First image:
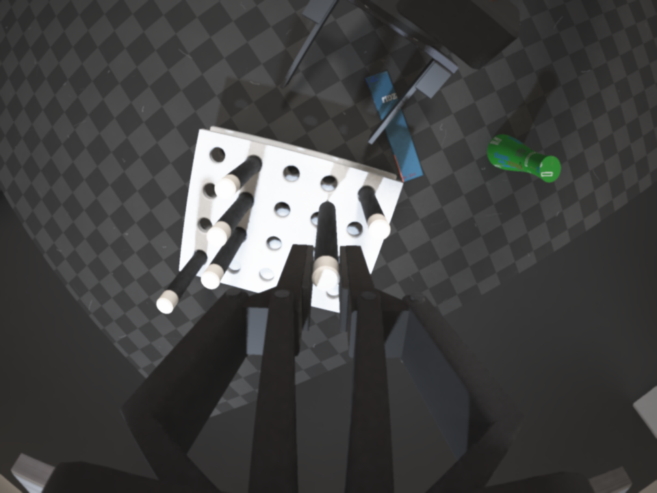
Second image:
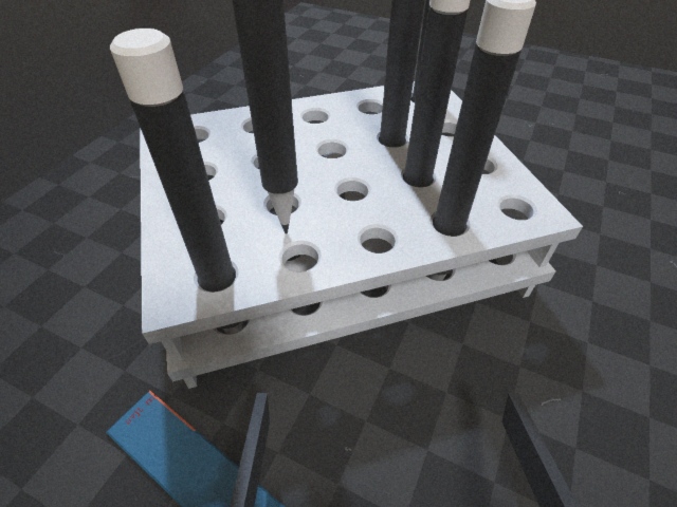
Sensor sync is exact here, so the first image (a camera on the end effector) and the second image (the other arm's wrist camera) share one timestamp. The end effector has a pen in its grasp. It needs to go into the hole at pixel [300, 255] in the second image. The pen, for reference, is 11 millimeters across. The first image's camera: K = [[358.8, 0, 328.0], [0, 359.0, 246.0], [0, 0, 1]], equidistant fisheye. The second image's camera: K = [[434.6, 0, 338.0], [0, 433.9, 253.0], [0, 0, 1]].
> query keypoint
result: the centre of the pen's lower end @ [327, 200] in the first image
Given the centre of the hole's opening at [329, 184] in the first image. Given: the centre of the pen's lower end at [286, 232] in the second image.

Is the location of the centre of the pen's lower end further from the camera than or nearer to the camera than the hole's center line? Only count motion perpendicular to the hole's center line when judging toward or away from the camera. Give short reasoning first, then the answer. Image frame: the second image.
The second image: leading end at [286, 232], hole at [300, 255]
The first image: leading end at [327, 200], hole at [329, 184]
Let g be the gap along the axis, d the offset away from the second image's camera, and s the offset to the right in the second image
s ≈ -3.7 mm
In the second image it looks 8.2 mm out along the axis: 0.66 g + 0.75 d + 0.01 s = 8.2
In the first image it looks 11.2 mm out along the axis: 0.23 g + 0.89 d - 0.4 s = 11.2
Solving: g = 0.1 mm, d = 10.9 mm
=> Further
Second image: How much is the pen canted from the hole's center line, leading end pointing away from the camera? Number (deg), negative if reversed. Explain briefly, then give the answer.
If it were straight, the pen would be seen about 45° from end-on
It's seen about 45° from end-on
Its back end leans 45 - 45 = 0°
=> 0
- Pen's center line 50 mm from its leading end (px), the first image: [326, 224]
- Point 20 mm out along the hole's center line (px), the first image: [328, 191]
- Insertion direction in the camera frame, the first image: [0.00, -0.39, 0.92]
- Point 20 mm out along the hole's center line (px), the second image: [295, 210]
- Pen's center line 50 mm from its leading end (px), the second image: [269, 94]
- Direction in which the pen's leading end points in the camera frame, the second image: [-0.01, 0.66, 0.75]
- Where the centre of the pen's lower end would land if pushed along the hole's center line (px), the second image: [286, 233]
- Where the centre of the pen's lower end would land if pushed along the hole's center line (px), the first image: [327, 200]
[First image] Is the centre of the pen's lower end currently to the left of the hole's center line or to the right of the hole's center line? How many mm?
Left, 1.1 mm
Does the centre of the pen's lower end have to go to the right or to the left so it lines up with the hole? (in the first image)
Right
